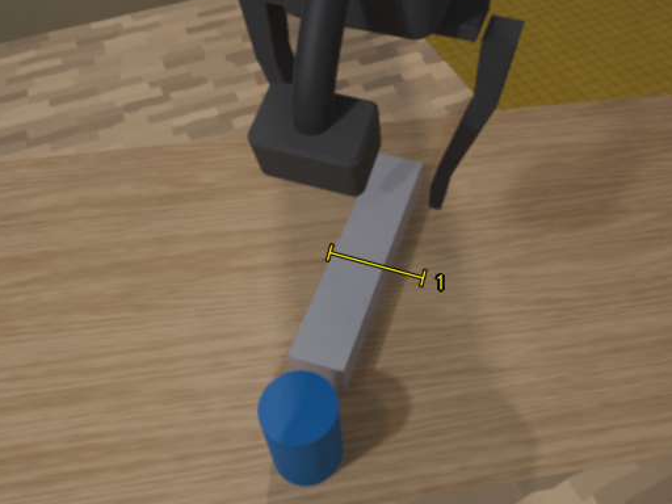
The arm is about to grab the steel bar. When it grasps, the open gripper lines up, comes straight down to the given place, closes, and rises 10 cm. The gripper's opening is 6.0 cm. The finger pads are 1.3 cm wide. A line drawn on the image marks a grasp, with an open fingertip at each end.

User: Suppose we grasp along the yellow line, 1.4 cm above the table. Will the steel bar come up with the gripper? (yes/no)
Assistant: yes
